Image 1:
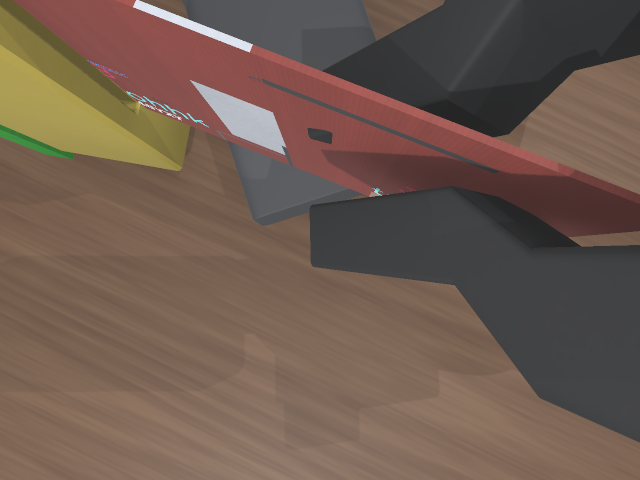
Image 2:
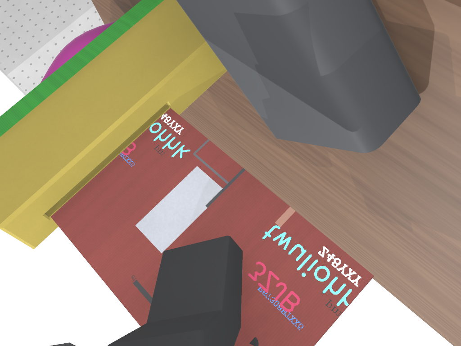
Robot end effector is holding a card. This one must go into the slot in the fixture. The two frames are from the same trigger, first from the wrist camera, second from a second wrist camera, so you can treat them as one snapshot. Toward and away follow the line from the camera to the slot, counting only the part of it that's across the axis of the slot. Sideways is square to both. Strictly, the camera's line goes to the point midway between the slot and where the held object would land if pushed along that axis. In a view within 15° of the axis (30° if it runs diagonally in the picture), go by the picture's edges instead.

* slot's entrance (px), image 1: (66, 47)
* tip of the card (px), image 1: (76, 48)
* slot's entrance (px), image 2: (110, 158)
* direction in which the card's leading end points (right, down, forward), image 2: [-0.69, -0.59, 0.42]
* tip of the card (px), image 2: (113, 160)
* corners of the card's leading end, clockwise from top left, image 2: (53, 213), (167, 110), (168, 111), (55, 214)
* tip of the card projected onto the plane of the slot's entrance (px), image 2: (110, 158)
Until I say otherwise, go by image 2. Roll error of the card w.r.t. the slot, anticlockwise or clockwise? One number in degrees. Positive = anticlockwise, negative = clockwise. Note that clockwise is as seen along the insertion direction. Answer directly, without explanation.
1
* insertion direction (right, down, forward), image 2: [-0.65, -0.48, 0.59]
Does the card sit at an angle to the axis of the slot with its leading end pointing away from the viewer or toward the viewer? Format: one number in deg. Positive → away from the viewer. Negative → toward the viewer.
-12
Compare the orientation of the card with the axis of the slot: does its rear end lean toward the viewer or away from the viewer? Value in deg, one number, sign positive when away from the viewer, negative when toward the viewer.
12
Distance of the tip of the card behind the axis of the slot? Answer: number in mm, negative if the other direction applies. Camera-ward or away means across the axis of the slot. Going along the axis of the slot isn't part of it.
-0.1
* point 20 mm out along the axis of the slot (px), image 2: (141, 187)
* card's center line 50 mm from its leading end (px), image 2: (212, 259)
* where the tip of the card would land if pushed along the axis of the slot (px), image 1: (67, 47)
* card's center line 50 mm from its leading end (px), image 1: (351, 156)
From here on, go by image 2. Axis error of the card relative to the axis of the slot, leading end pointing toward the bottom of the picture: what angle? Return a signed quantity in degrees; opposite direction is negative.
-1
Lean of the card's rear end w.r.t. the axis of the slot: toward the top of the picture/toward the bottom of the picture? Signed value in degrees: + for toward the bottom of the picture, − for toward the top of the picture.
1
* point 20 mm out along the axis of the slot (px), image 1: (183, 68)
